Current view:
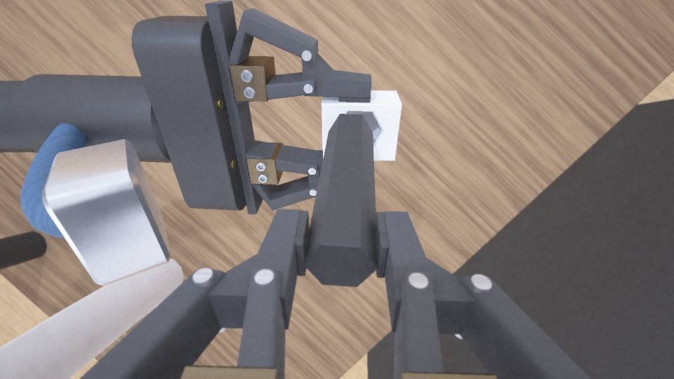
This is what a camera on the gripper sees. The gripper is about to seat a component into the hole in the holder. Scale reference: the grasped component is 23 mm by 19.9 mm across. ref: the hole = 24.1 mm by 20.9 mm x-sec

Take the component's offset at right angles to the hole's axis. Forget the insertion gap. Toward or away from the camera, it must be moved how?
Away from the camera

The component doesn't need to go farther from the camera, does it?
Yes, it does.

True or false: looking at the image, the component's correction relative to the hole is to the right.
True

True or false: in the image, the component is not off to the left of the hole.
False

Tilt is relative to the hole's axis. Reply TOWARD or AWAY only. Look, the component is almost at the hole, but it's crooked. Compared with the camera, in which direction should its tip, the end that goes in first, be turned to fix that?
AWAY

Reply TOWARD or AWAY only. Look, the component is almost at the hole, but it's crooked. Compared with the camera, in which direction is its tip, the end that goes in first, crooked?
TOWARD

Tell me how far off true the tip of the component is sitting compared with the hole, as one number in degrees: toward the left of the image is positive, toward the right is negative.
-3°
